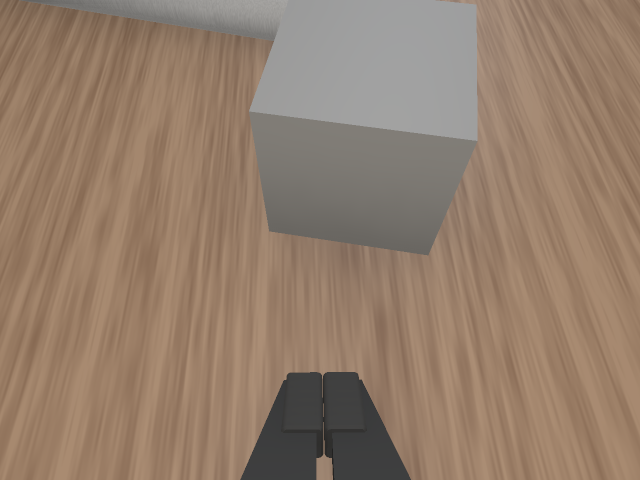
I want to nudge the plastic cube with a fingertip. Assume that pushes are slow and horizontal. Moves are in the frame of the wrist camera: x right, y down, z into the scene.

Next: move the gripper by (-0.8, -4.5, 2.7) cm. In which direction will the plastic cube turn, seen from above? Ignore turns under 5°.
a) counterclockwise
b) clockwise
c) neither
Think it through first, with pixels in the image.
The push goes from (322, 385) to (293, 201).
In the image, it goes mostly up.
The center of mass is at (364, 127). Projected to the push's height, it's at (358, 171).
The push's line passes left of the center of mass.
Pushing up, left of the center of mass, turns it clockwise.
Answer: b
